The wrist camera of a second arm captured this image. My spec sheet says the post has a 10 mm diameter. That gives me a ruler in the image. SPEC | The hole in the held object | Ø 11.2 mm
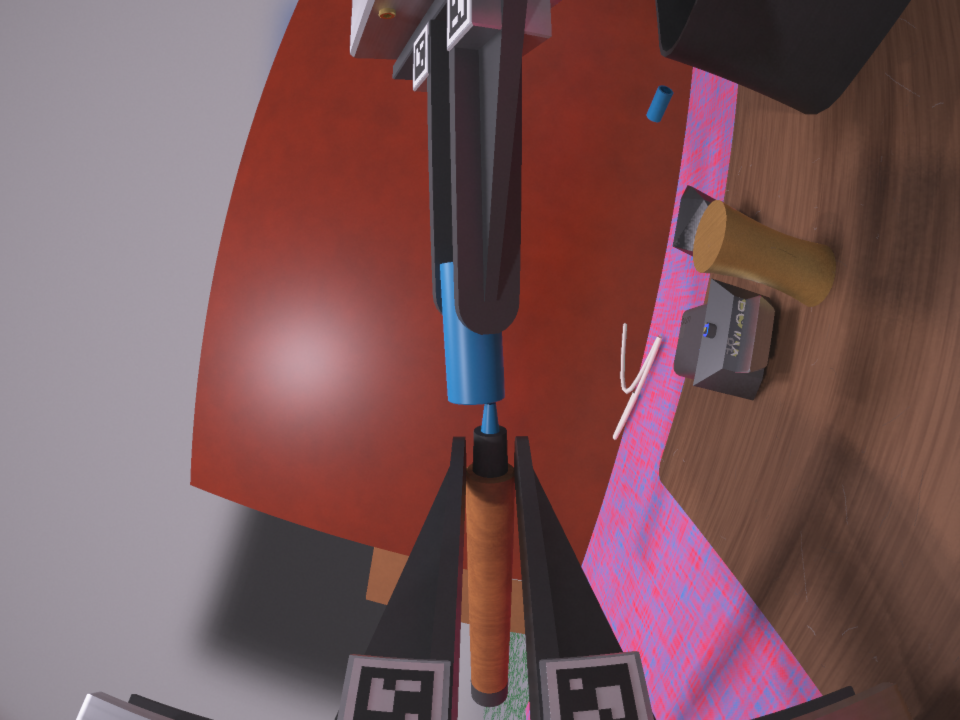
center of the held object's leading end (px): [476, 398]
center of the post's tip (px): [490, 402]
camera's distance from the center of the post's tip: 12.8 cm
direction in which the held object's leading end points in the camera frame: [0.05, 0.99, 0.12]
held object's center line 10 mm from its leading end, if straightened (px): [476, 362]
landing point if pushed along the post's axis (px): [476, 405]
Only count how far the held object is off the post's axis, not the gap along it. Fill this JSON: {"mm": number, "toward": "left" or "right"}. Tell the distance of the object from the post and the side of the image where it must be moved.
{"mm": 3.6, "toward": "right"}
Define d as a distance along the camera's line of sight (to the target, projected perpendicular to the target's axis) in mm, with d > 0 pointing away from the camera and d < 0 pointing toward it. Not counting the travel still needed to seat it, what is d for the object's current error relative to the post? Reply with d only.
-1.6
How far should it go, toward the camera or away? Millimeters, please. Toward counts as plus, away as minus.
-1.6 mm
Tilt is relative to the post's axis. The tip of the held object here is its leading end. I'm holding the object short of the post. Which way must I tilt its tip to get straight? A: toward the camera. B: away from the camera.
B
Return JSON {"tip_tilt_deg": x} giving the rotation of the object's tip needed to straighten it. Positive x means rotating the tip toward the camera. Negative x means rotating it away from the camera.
{"tip_tilt_deg": -7.6}
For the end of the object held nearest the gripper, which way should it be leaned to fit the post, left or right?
right
